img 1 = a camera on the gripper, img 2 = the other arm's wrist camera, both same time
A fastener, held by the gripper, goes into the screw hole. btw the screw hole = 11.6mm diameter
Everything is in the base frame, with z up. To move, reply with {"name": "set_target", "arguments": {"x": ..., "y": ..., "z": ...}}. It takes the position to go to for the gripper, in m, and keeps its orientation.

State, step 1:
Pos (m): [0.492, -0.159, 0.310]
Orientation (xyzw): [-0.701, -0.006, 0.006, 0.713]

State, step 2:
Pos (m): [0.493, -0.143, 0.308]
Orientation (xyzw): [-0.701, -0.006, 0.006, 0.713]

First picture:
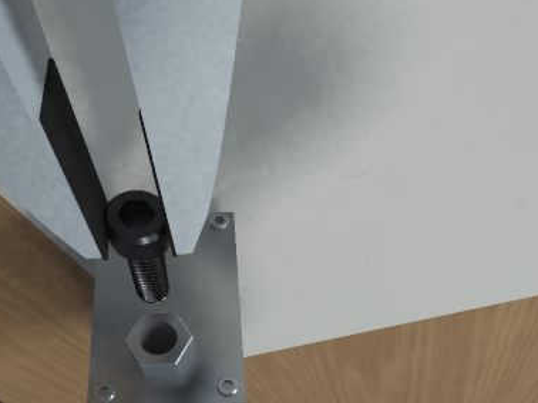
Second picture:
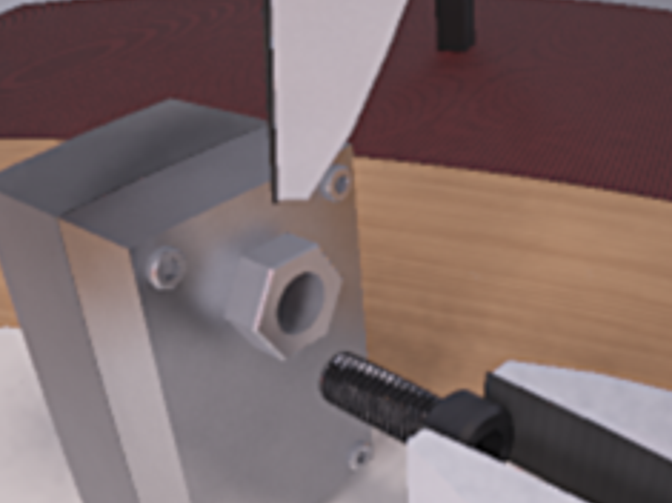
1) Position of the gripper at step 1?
[0.492, -0.159, 0.310]

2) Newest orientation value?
[-0.701, -0.006, 0.006, 0.713]

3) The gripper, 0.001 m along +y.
{"name": "set_target", "arguments": {"x": 0.493, "y": -0.142, "z": 0.308}}
